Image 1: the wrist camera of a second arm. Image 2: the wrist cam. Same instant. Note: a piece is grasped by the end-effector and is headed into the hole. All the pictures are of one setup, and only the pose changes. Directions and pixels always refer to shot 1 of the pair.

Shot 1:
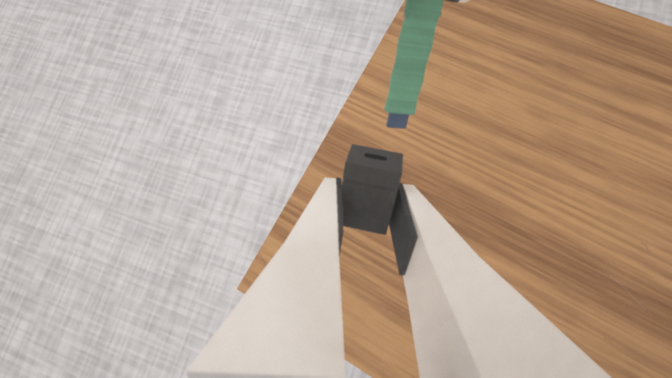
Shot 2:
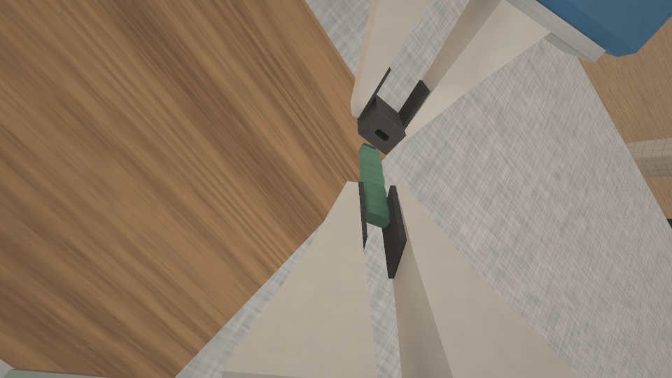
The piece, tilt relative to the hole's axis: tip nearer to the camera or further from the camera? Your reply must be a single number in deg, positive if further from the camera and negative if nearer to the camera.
0.0
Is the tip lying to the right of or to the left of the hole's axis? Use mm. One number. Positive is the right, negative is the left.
+4
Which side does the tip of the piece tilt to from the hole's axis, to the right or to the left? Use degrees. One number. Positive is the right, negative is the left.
0.0
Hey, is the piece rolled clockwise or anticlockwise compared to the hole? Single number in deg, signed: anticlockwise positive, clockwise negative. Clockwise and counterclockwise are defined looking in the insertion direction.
+15.5

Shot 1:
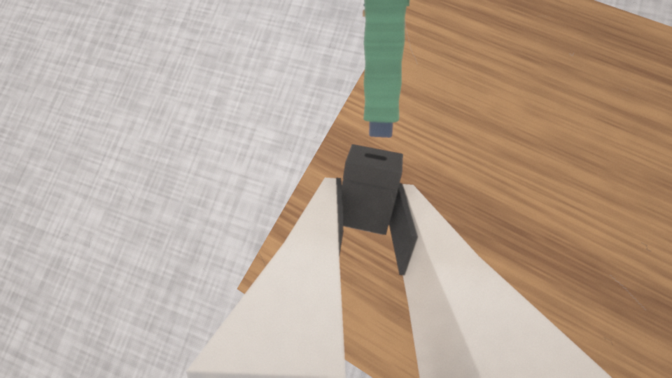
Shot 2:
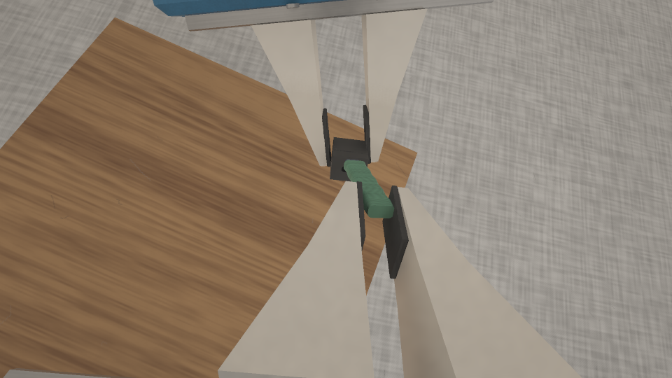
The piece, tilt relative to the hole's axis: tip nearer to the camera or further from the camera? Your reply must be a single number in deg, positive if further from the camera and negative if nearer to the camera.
+6.3
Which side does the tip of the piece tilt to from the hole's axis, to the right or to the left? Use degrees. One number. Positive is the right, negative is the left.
+8.3
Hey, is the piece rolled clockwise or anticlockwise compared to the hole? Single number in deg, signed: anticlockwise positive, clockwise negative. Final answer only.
0.0

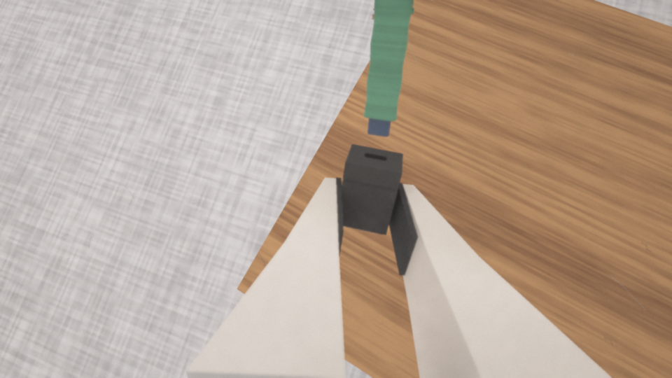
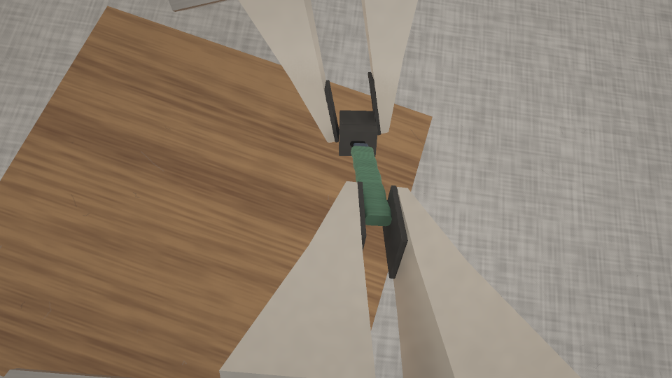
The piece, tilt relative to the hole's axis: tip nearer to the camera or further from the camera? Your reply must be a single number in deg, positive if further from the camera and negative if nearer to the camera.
-2.9
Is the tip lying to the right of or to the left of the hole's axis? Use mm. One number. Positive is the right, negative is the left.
-1
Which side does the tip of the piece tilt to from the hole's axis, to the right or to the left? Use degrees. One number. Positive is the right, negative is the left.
+4.3
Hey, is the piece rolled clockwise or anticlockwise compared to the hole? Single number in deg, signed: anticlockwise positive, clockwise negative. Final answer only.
-5.9
